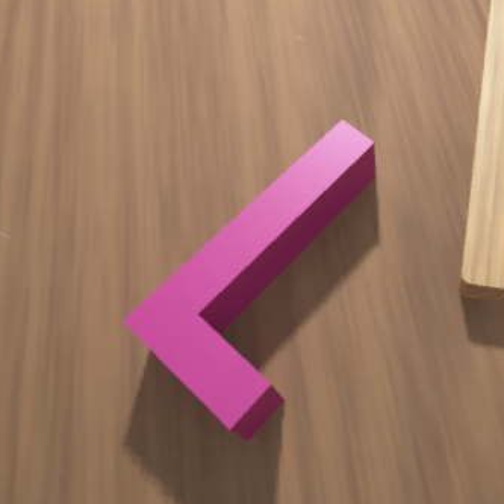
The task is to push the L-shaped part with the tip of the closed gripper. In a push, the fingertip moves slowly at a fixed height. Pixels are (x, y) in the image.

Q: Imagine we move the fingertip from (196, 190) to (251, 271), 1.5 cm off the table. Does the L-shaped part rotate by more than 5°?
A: No
